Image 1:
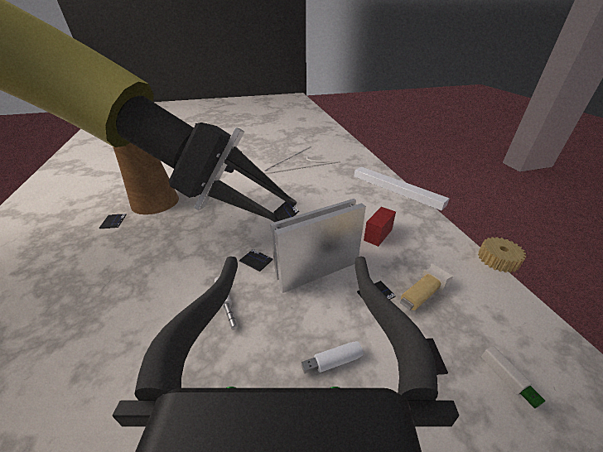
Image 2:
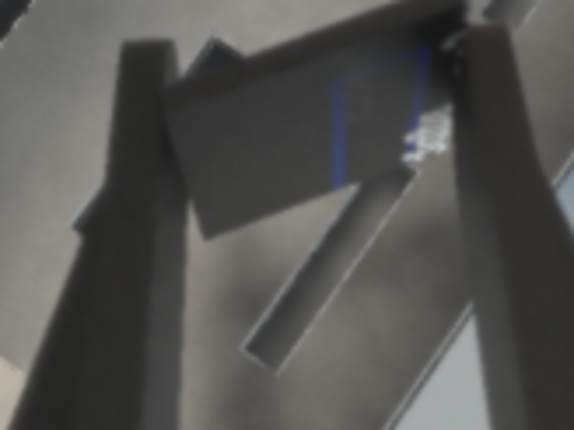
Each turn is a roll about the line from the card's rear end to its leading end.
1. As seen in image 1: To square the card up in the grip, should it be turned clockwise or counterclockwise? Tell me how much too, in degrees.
19° counterclockwise

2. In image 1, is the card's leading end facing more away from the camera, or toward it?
Toward
